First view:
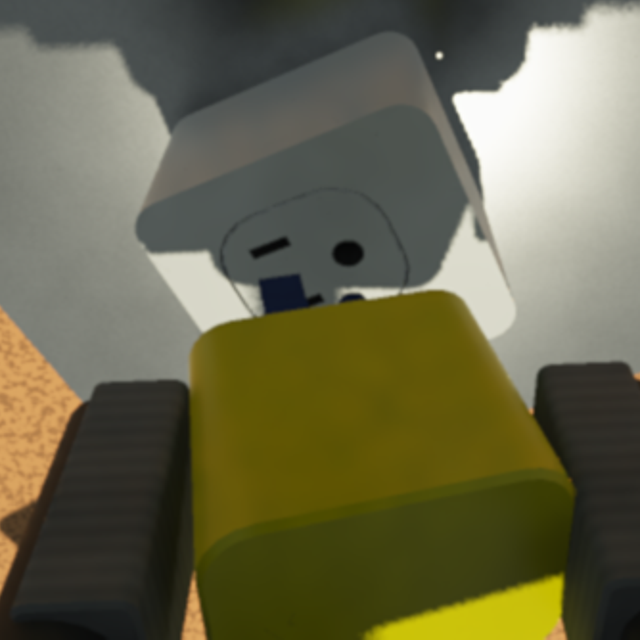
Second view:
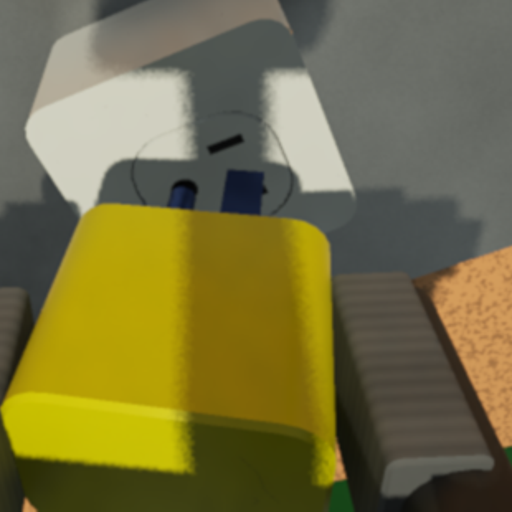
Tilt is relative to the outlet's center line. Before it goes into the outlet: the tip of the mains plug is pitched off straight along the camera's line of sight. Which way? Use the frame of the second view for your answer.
Toward the lens
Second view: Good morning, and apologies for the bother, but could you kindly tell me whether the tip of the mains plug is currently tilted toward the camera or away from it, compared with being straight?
Toward
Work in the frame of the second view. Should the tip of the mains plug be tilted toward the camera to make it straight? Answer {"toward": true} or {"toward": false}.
{"toward": false}
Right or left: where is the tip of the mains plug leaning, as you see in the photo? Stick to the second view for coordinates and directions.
right
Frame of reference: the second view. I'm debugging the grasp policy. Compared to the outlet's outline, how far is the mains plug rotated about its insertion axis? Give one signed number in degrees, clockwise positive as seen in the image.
22°
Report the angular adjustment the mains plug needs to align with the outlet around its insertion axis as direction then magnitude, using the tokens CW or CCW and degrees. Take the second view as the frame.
CCW 22
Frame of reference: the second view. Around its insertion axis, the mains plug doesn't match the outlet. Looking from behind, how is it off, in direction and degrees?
Clockwise by 22°
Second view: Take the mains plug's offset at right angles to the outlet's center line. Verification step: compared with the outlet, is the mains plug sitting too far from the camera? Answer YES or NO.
NO
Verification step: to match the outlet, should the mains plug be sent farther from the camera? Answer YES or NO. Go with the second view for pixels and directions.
YES
